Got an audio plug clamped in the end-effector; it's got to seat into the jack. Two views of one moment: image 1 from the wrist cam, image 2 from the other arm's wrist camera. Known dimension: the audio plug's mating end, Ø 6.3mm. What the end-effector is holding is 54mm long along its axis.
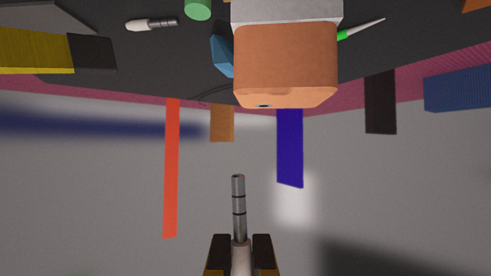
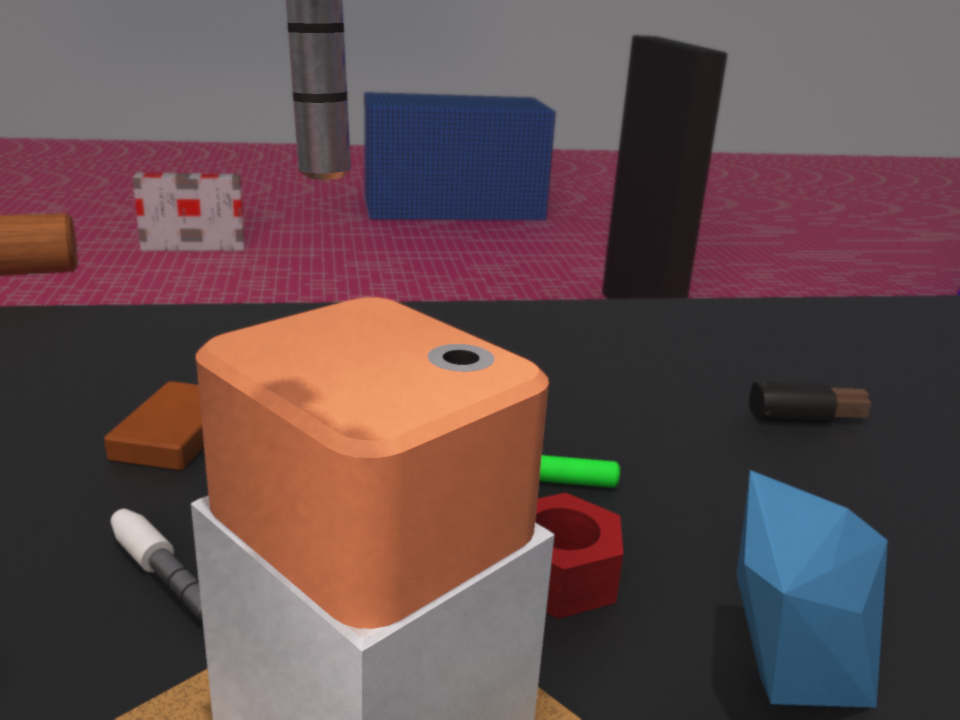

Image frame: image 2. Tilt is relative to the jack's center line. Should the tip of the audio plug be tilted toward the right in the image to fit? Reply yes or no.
no
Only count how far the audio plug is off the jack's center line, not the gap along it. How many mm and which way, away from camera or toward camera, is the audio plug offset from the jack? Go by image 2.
33.4 mm toward the camera.
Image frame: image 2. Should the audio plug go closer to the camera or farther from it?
Farther
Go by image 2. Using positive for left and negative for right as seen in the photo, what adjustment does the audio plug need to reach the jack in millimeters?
-20.1 mm
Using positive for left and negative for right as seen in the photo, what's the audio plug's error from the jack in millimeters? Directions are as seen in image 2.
+20.1 mm
